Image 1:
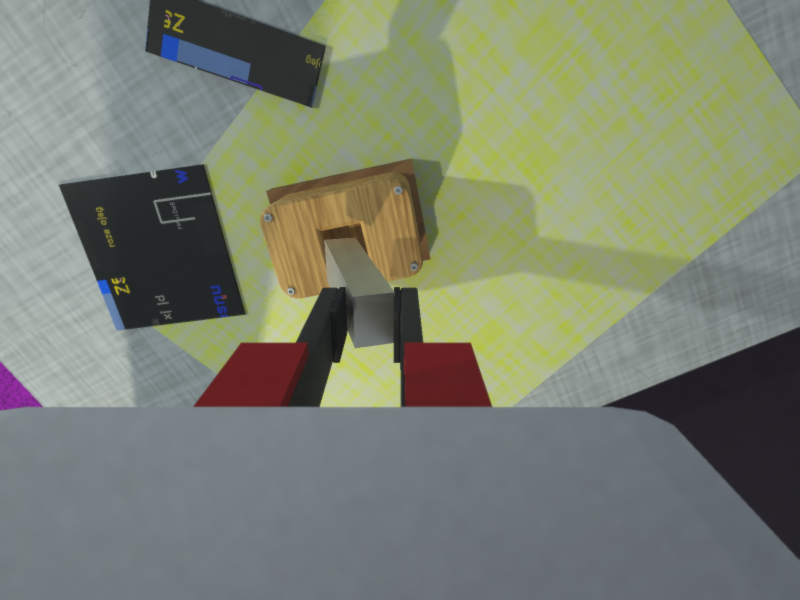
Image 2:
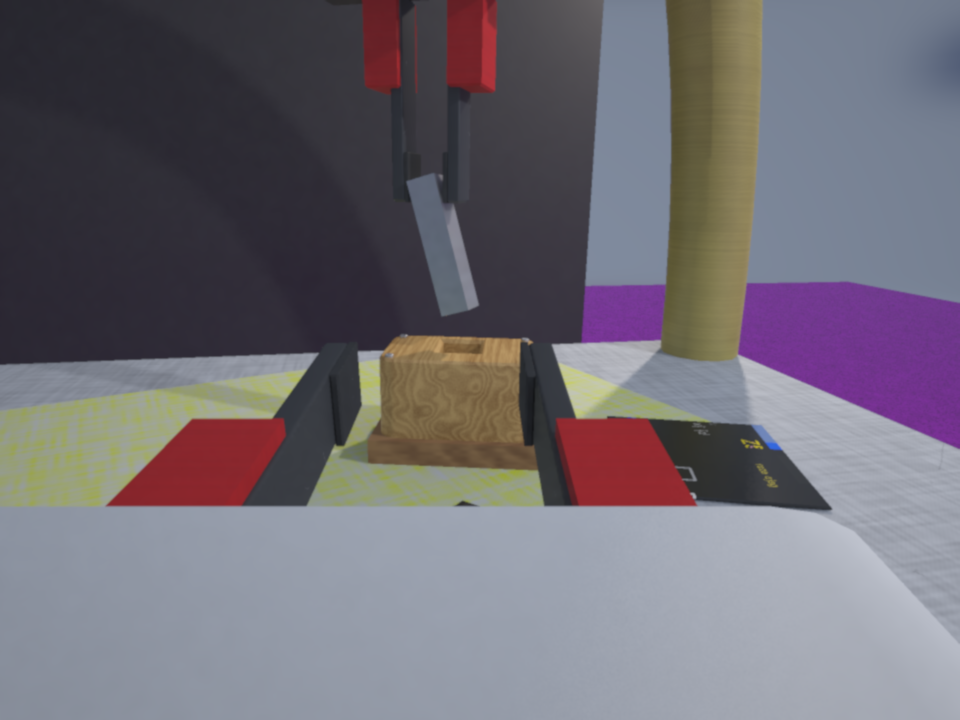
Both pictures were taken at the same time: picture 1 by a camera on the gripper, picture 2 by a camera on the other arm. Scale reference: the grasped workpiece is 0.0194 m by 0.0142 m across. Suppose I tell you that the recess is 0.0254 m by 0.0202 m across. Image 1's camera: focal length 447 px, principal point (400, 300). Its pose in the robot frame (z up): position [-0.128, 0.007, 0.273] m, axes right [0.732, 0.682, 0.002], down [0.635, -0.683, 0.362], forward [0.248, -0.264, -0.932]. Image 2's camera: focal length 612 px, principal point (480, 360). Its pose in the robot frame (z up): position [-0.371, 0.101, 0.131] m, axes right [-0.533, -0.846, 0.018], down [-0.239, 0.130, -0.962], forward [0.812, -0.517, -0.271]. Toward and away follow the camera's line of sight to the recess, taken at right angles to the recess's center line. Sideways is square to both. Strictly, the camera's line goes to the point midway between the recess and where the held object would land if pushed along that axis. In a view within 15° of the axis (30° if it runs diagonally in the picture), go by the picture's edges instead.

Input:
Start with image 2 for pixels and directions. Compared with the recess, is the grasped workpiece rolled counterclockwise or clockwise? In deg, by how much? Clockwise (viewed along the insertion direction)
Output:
Clockwise, 12 degrees

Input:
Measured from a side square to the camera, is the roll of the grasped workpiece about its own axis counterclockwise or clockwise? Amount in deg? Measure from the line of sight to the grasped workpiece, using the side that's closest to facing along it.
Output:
Clockwise, 18 degrees

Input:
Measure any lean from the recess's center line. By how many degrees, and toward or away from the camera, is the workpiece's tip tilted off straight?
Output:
8 degrees, toward the camera.

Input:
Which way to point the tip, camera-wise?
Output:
Away from the camera.

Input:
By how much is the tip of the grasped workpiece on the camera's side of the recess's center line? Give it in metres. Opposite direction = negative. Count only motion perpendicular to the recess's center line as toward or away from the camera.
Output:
0.0018

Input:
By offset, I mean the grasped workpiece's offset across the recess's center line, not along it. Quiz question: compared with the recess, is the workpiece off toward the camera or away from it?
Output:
Toward it
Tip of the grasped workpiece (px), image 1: (340, 258)
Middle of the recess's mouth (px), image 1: (346, 251)
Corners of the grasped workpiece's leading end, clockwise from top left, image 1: (324, 239), (355, 237), (356, 276), (327, 279)
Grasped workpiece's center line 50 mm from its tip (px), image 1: (363, 301)
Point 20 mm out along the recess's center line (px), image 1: (341, 263)
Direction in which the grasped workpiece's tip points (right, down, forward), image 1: [-0.29, -0.40, 0.87]
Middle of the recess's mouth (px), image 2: (460, 345)
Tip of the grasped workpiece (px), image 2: (460, 310)
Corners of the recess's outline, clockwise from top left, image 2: (443, 339), (481, 340), (478, 352), (437, 351)
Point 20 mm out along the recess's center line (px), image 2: (460, 307)
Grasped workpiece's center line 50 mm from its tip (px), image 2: (435, 212)
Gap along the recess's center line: 0.0188 m
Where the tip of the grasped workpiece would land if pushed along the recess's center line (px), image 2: (460, 346)
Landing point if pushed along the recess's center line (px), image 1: (345, 248)

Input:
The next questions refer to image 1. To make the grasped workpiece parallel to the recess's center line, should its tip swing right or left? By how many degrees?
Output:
Right, 16 degrees

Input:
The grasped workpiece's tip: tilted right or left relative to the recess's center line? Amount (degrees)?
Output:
Left, 16 degrees

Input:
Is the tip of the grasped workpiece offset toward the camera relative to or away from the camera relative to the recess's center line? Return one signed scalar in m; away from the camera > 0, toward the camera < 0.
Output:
-0.0014

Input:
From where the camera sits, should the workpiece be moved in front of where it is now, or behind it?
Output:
behind
